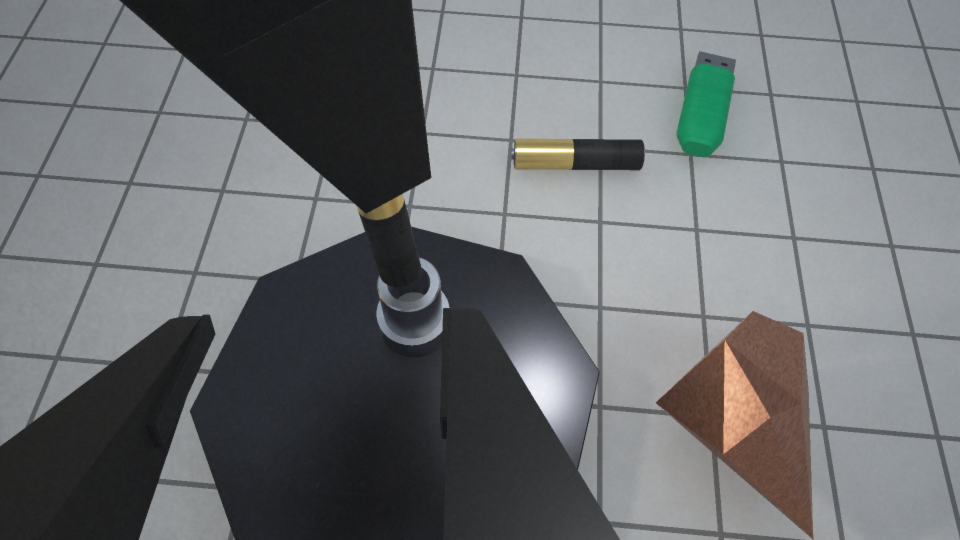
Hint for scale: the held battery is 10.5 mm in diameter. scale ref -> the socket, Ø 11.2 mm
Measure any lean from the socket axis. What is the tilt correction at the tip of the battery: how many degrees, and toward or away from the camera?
11° away from the camera
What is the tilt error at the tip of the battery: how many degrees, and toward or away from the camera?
11° toward the camera
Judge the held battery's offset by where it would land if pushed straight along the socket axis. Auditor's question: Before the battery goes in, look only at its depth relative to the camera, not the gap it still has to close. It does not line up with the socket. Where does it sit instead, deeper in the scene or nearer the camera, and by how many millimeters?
Nearer the camera, 1 mm
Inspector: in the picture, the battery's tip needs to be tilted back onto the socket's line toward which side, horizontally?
Left
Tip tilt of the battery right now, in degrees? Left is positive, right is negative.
-4°
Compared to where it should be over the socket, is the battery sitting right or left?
left
